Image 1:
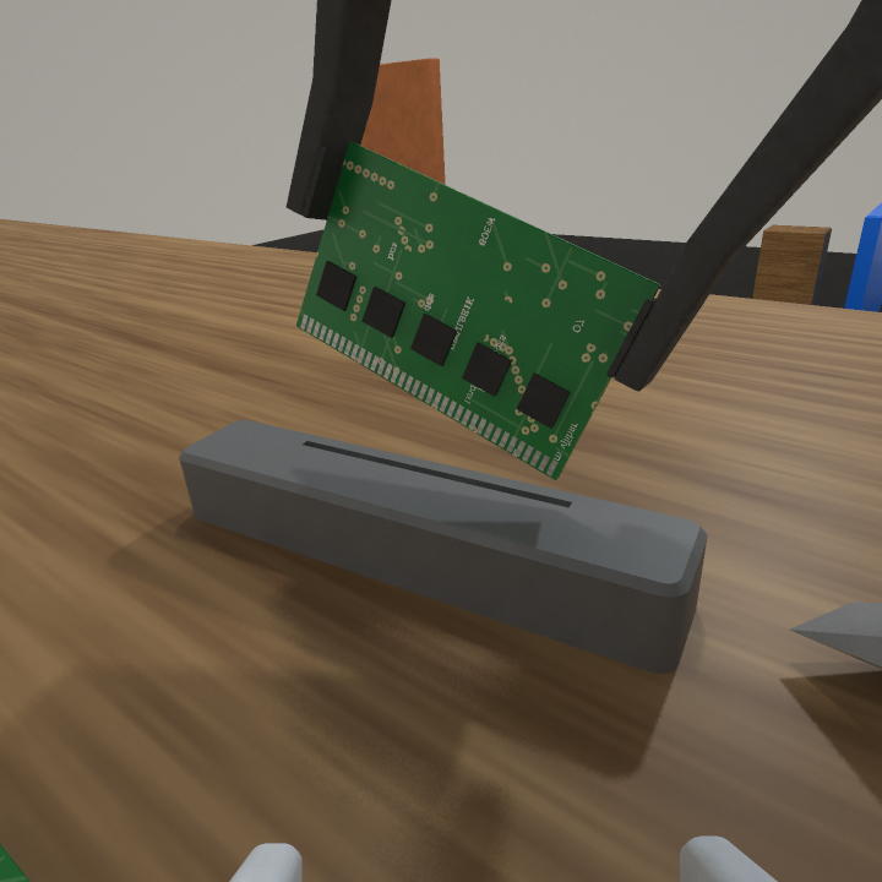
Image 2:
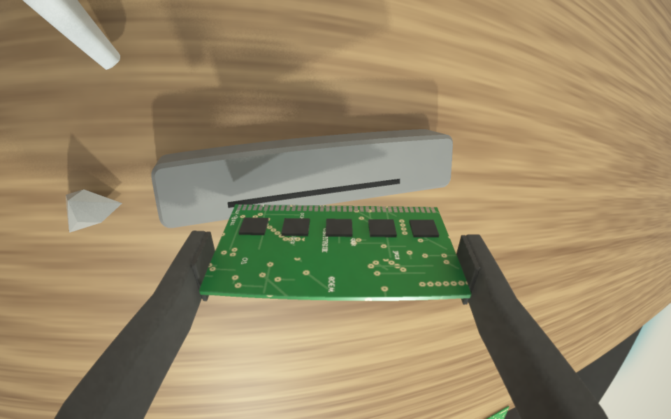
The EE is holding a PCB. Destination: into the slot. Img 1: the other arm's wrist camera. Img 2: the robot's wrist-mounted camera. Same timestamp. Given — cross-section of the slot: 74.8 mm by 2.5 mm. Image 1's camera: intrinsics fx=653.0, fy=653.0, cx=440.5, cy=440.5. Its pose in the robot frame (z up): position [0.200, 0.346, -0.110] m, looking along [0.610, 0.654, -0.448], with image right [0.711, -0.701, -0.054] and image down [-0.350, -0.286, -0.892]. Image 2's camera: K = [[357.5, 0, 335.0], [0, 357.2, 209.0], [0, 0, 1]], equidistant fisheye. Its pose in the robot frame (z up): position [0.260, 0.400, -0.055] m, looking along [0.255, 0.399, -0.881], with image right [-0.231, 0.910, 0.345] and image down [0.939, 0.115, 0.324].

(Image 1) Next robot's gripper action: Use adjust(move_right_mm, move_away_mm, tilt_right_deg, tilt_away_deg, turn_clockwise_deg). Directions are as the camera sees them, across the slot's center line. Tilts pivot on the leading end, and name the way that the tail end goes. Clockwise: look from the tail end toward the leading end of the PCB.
adjust(0.0, -0.1, -24, 1, 0)
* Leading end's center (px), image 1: (417, 397)
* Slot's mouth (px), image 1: (423, 470)
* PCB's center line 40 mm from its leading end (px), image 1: (484, 228)
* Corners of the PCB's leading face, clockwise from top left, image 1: (300, 329), (304, 328), (551, 475), (549, 477)
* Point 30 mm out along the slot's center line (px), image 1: (414, 353)
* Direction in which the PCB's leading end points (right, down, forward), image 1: [-0.36, 0.84, 0.41]
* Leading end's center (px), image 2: (336, 207)
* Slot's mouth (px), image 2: (319, 191)
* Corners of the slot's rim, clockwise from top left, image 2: (229, 201), (398, 178), (398, 184), (230, 207)
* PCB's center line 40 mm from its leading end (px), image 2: (335, 287)
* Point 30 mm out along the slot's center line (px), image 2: (347, 217)
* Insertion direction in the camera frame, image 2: [-0.35, -0.32, 0.88]
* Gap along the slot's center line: 0.019 m
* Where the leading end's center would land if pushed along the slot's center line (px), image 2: (319, 192)
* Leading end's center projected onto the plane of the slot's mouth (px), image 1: (423, 470)
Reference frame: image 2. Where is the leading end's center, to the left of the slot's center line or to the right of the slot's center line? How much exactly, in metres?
0.000 m
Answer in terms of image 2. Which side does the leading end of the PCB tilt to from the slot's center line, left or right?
Right
